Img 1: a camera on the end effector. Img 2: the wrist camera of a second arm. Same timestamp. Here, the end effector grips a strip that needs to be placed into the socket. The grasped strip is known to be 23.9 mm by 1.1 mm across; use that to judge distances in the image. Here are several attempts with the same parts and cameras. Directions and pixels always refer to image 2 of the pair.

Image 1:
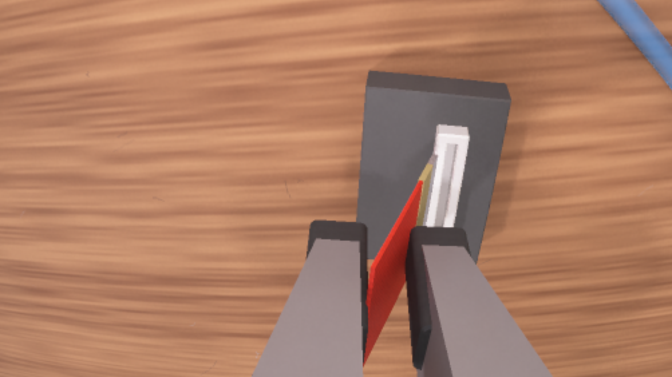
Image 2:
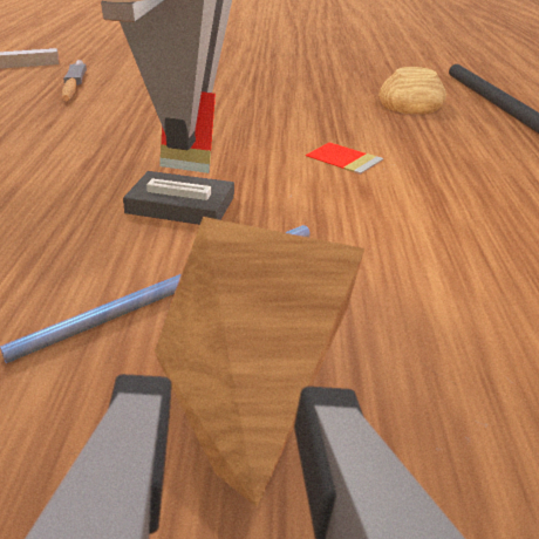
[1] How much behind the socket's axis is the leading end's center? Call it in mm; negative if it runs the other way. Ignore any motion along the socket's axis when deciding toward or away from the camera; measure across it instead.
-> 3
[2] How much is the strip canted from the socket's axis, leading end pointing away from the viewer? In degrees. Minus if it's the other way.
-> -14.6

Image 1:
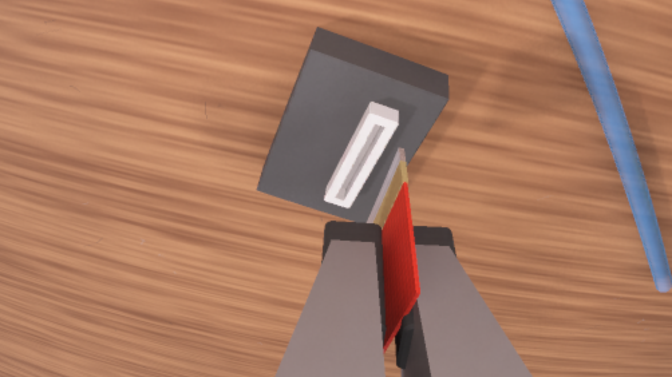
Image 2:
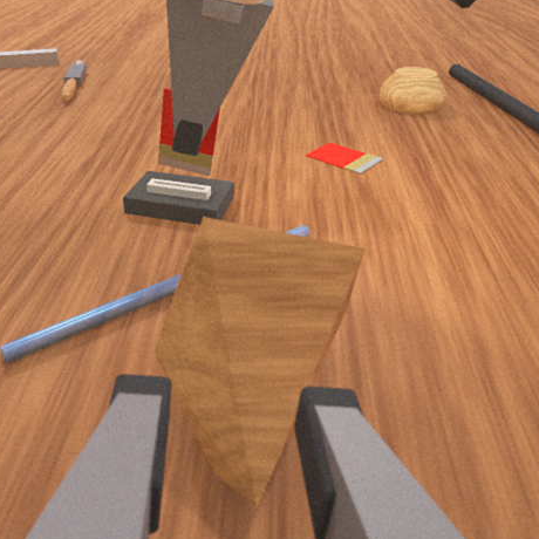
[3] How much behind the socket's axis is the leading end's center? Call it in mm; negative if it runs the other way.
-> -6
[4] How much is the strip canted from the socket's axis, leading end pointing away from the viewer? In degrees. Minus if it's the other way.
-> 6.0

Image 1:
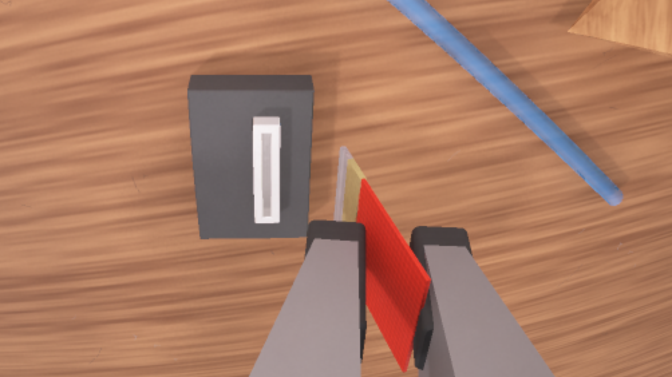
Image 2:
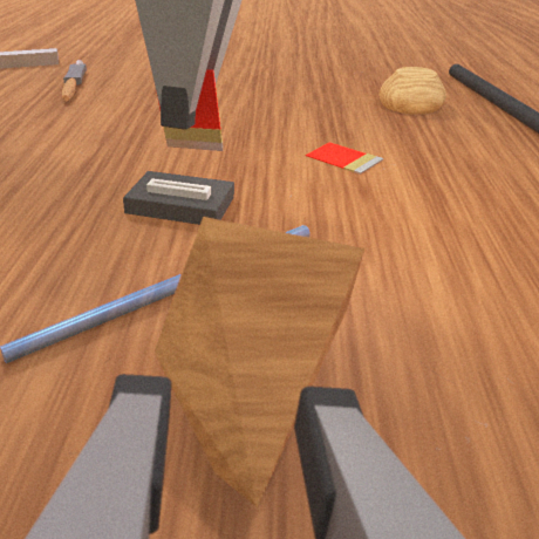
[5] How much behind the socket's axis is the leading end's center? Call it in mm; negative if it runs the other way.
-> -17
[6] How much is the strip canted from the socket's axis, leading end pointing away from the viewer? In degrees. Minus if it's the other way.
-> 11.6

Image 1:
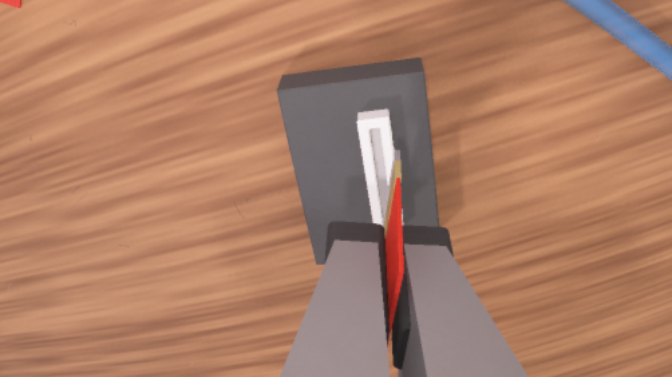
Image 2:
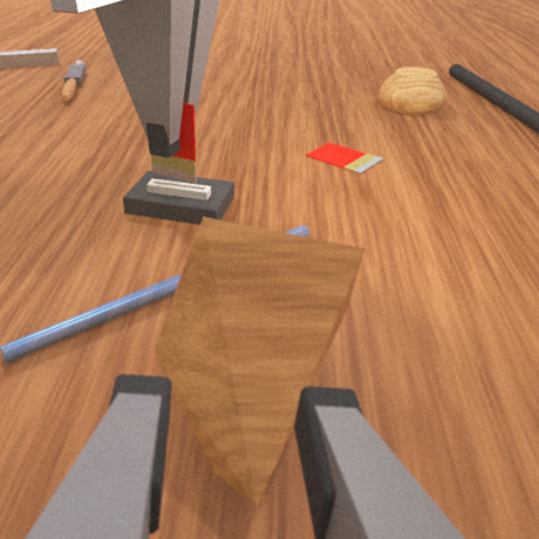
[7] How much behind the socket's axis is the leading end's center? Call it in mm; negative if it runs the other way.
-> 0
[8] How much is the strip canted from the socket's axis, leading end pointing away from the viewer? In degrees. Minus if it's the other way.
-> -1.6
